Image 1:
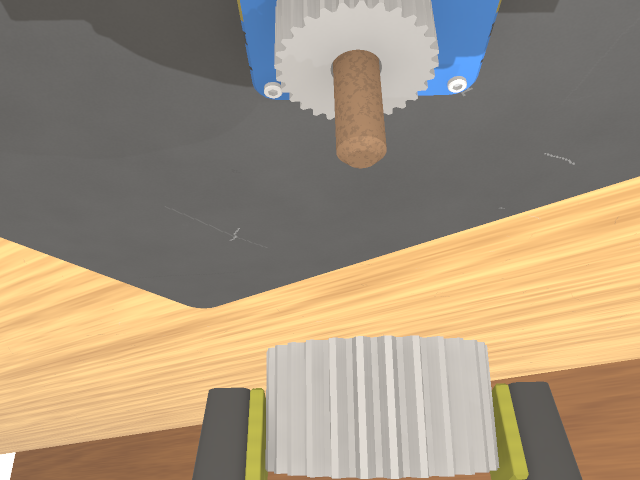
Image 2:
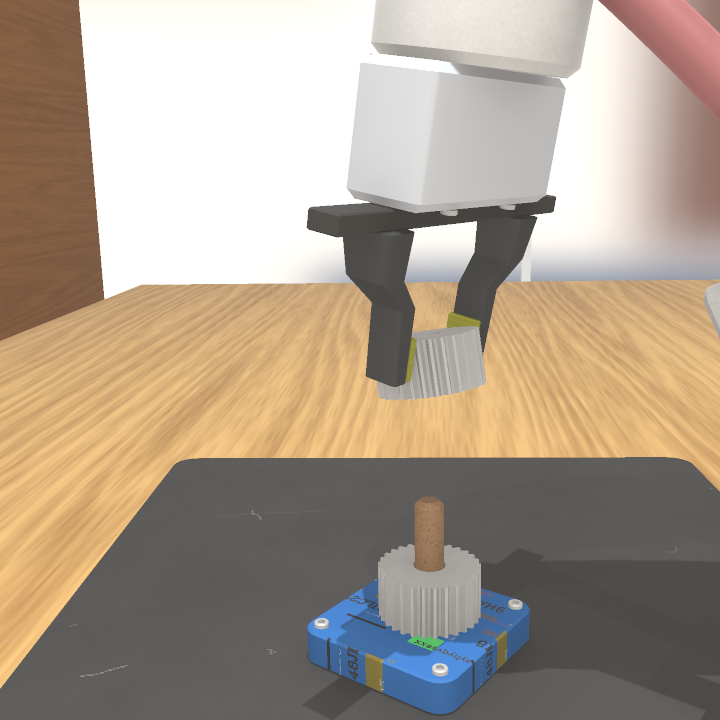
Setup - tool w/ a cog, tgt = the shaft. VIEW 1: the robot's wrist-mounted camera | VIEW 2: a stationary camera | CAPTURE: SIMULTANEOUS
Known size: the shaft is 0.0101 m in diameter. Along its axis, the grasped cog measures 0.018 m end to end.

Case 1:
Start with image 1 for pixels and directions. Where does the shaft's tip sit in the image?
[362, 159]
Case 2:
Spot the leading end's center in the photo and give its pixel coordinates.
[375, 350]
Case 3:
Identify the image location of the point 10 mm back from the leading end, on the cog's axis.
[377, 413]
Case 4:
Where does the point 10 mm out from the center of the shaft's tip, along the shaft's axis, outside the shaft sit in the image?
[364, 202]
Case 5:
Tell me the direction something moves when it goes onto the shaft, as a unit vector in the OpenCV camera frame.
[-0.02, -0.89, 0.46]
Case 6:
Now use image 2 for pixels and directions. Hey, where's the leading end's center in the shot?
[432, 388]
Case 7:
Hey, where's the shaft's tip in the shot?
[429, 499]
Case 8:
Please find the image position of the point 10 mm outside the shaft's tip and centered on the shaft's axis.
[429, 471]
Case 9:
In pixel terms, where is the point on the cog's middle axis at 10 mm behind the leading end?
[427, 359]
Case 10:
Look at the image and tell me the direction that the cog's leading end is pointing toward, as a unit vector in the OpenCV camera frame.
[0.15, 0.98, 0.11]
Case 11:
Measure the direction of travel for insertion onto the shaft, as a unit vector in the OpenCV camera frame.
[0.02, 0.98, 0.22]
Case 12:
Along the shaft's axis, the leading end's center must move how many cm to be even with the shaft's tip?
3.91 cm
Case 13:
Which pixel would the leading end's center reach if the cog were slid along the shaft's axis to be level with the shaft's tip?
[432, 500]
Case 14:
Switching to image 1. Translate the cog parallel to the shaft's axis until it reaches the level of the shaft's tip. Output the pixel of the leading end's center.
[362, 155]
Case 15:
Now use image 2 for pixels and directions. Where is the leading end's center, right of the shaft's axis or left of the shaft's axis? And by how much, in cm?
0.11 cm right
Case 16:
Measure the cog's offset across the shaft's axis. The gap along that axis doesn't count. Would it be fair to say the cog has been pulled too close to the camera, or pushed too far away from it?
pulled
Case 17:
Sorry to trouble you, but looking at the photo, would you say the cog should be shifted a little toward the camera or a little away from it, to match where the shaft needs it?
away
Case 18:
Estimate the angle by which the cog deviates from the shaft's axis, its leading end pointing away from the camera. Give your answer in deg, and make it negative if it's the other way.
-6
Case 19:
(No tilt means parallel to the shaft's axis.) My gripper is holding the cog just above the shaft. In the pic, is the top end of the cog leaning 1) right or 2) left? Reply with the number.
2
